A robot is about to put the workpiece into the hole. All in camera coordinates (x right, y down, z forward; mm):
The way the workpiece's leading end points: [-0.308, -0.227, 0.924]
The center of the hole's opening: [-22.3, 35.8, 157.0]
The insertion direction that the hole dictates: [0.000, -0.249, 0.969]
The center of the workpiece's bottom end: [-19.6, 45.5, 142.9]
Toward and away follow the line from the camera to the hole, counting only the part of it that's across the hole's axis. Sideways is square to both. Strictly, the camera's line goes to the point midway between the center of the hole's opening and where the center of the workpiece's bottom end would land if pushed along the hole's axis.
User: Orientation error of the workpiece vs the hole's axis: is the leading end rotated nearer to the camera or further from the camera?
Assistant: Further
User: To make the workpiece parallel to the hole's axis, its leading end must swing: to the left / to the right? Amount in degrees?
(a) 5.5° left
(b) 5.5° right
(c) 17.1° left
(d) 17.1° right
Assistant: d
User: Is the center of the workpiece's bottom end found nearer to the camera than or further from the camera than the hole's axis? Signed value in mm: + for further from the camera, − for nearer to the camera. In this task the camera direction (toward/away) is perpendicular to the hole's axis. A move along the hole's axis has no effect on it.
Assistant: 5.0
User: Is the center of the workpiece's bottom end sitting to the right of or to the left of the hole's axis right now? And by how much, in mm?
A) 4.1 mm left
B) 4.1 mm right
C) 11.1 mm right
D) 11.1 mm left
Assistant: B
